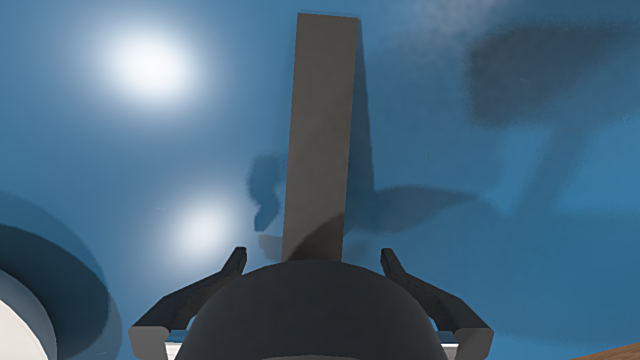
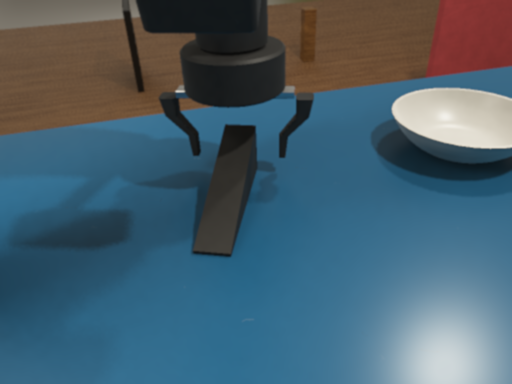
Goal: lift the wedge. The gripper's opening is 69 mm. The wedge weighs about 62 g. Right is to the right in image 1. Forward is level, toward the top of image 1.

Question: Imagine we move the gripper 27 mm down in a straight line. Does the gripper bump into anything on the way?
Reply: Yes.
